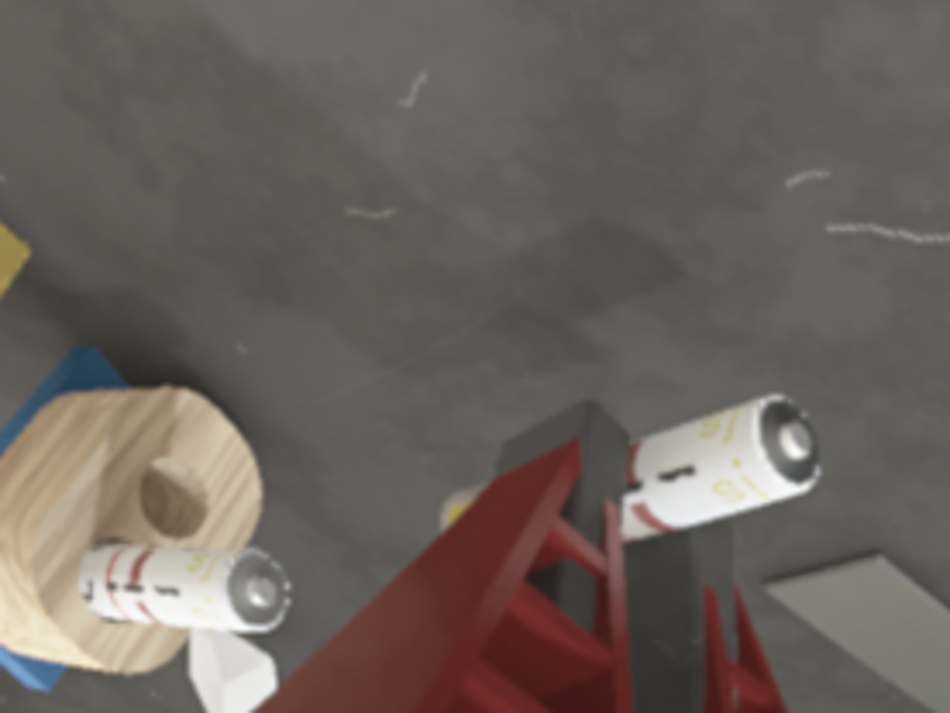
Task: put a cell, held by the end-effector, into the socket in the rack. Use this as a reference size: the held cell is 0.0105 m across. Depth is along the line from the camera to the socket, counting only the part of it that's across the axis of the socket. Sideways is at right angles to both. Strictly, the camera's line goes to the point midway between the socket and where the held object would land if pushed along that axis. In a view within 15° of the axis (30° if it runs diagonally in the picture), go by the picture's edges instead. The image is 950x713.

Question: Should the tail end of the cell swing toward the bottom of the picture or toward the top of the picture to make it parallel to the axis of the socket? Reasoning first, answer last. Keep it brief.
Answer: Tip at (473, 531)
30 mm back along its center line: (677, 478)
If it were straight, that would be at (706, 504)
The difference has a component of 30.6 px toward the top of the picture
At about 8.95 px/mm, that's 30.6 / 8.95 = 3.4 mm
Its tail end leans asin(3.4 / 30) = 7° that way, so its tip points toward the bottom of the picture
So: Down
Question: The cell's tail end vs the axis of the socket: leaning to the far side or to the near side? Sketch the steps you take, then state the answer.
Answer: If it were straight, the cell would be seen about 52° from end-on
It's seen about 45° from end-on
Its tail end leans 52 - 45 = 7° to the near side, so its tip points to the far side
So: Near side
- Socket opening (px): (174, 498)
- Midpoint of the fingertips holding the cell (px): (618, 488)
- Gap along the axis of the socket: 49.0 mm
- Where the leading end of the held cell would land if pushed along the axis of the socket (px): (185, 536)
